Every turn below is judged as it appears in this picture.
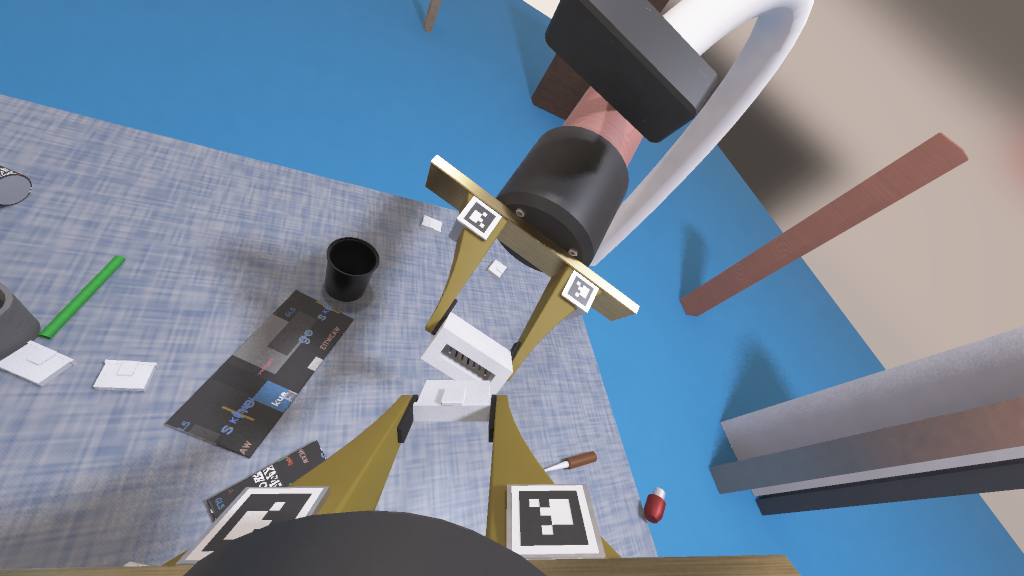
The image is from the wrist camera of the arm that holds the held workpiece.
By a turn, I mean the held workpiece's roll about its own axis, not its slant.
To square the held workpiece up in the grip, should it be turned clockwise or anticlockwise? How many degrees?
1° anticlockwise
